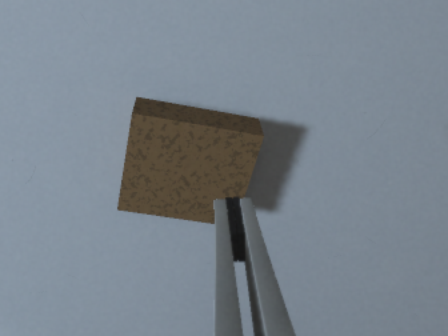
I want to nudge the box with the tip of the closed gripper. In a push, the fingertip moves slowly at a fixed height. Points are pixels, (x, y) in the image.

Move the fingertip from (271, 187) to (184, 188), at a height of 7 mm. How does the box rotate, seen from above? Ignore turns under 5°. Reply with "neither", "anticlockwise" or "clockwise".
clockwise
